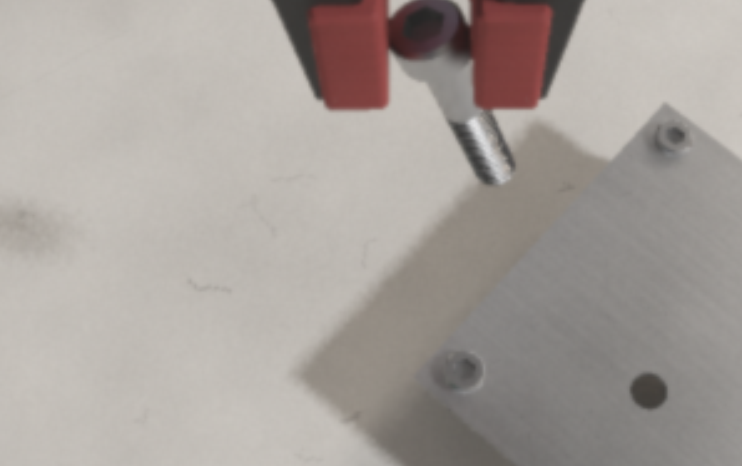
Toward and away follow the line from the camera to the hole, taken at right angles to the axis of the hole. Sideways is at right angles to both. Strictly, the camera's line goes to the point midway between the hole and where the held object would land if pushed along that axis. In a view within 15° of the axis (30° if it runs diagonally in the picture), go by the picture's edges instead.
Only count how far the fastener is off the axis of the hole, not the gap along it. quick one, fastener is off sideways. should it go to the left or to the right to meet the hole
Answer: to the right

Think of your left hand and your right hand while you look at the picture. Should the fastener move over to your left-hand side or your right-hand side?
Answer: It should move over to the right-hand side.

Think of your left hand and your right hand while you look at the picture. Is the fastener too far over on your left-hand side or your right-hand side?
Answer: It's too far over on the left-hand side.

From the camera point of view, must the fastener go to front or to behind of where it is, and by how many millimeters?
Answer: To front, 3.7 mm

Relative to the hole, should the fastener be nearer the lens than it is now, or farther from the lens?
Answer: Nearer

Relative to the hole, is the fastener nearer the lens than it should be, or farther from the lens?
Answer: Farther

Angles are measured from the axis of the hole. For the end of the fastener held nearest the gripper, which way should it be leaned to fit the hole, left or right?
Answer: right

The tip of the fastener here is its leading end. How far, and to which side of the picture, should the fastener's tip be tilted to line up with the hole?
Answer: 14.8° to the left
